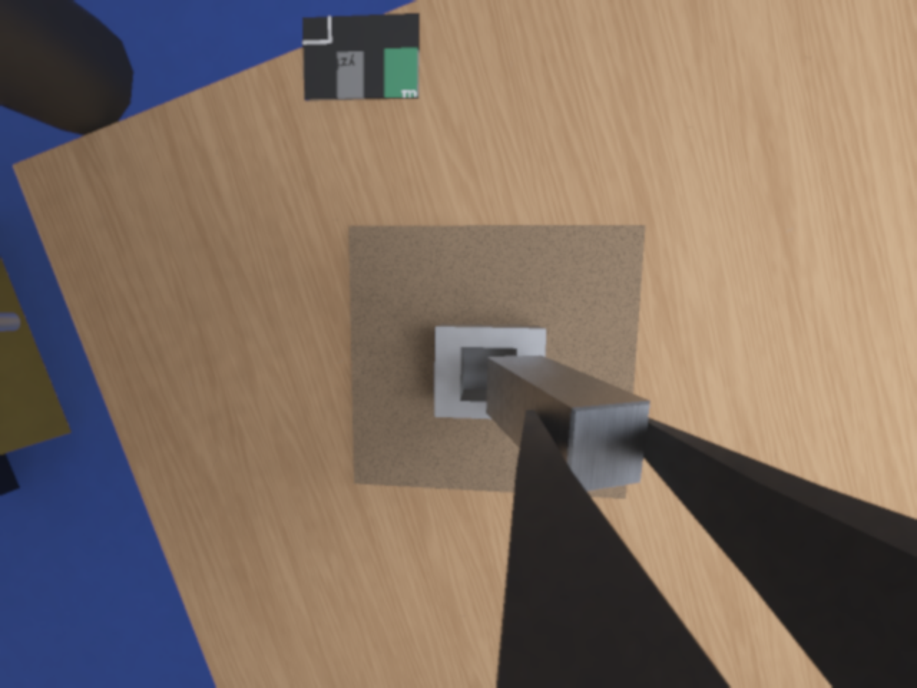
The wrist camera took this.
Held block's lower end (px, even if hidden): (512, 383)
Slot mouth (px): (488, 375)
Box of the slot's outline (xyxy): [459, 346, 517, 403]
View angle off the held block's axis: 30 degrees
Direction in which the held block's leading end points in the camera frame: [-0.27, -0.18, 0.95]
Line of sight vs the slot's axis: 11 degrees

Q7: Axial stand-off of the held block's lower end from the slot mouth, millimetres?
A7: Unclear from nearly end-on: roughly 4 to 24 mm. A look from the side would help.
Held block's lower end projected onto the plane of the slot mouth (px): (510, 376)
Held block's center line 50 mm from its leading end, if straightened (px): (523, 415)

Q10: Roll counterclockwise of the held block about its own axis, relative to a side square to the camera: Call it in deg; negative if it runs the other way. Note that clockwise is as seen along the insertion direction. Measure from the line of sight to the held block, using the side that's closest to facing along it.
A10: 34

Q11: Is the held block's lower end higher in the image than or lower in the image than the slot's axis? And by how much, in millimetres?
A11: Lower, 0.5 mm

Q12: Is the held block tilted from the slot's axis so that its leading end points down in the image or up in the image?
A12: Up

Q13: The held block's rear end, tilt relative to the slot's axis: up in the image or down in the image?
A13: Down

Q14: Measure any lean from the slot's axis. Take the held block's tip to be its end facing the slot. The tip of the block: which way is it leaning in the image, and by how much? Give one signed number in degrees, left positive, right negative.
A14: 21°
